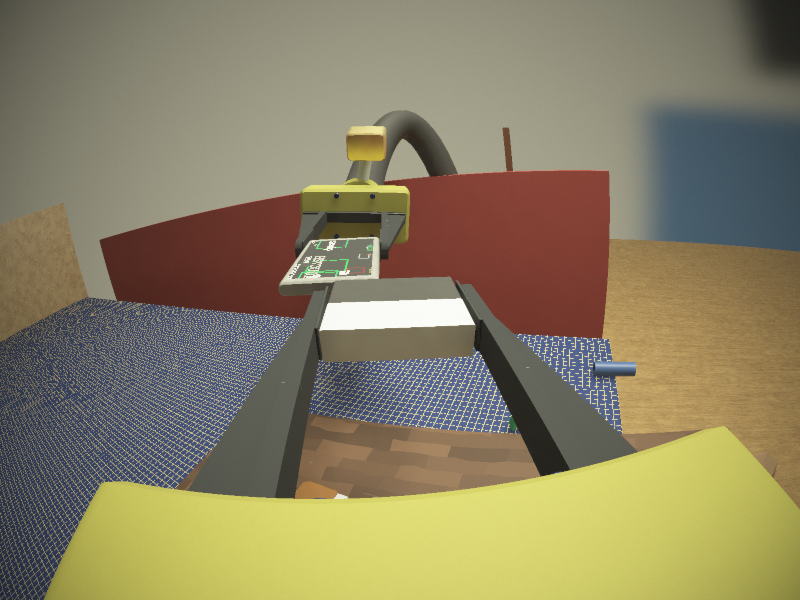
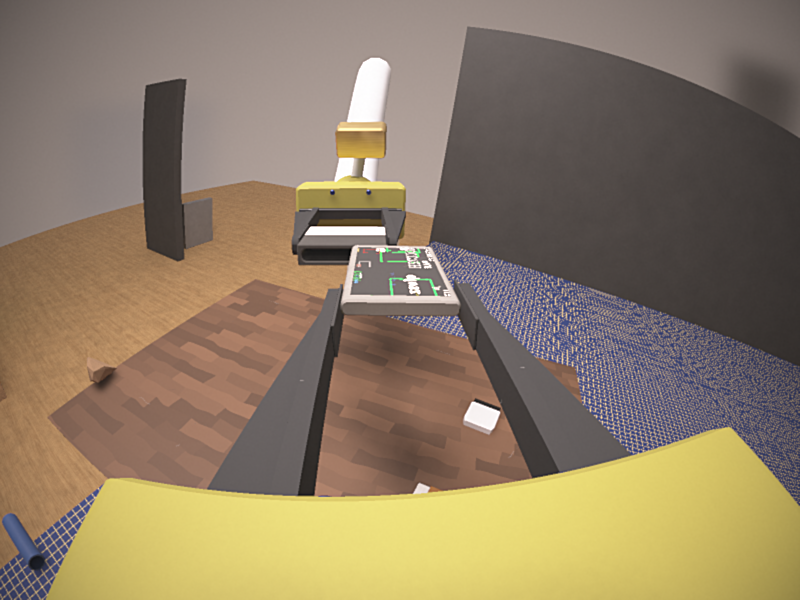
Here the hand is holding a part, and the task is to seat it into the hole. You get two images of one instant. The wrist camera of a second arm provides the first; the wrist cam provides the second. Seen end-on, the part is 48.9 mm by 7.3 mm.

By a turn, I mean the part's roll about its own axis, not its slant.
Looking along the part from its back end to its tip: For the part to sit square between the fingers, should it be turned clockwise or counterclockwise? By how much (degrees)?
Counterclockwise, 3.5°
